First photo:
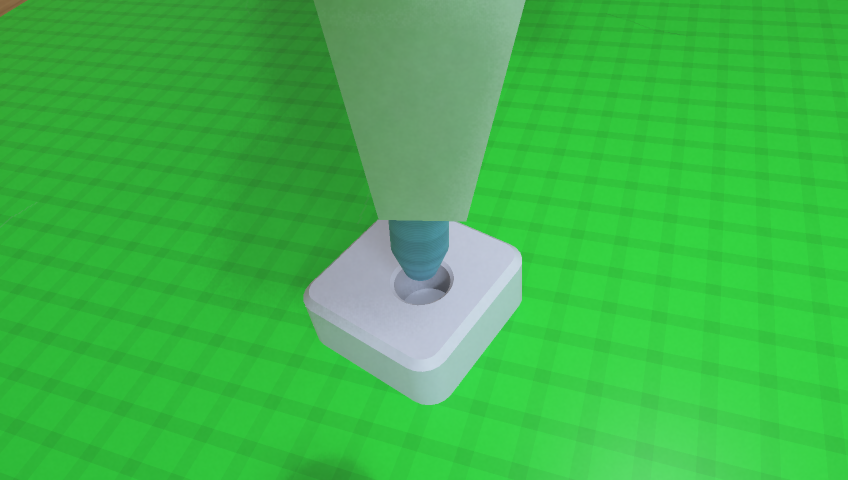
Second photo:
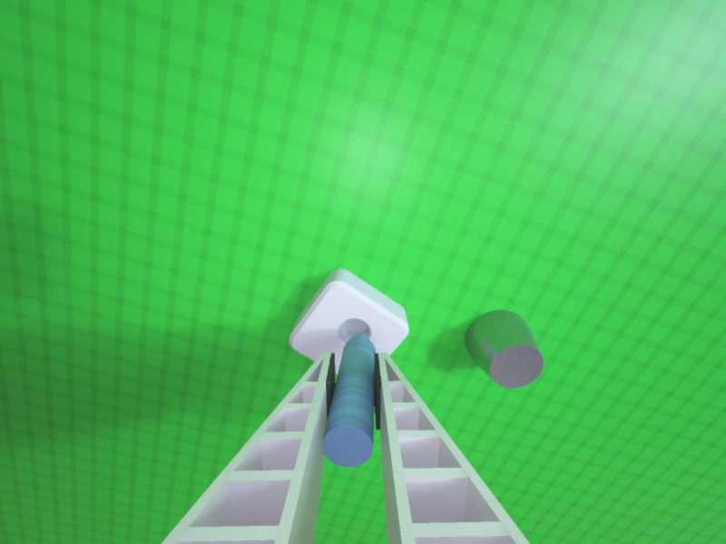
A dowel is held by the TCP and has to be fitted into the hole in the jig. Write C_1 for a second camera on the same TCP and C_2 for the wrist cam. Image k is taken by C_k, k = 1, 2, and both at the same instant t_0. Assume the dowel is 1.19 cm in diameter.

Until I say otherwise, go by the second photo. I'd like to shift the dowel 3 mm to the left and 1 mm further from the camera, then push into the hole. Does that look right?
Not yet. Swing the dowel's rear end 2.3° to the right and 5.0° further from the camera, pivoting on its leading end. Then make that move, and slide it straight in.
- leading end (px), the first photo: (420, 268)
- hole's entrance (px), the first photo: (421, 279)
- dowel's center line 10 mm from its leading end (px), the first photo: (419, 234)
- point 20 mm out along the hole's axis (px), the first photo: (410, 215)
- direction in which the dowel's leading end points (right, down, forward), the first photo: [0.02, 0.72, 0.69]
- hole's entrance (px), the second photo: (354, 333)
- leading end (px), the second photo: (360, 341)
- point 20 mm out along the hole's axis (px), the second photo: (351, 365)
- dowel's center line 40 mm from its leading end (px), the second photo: (351, 418)
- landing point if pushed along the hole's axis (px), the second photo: (361, 332)
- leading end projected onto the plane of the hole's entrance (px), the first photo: (424, 289)
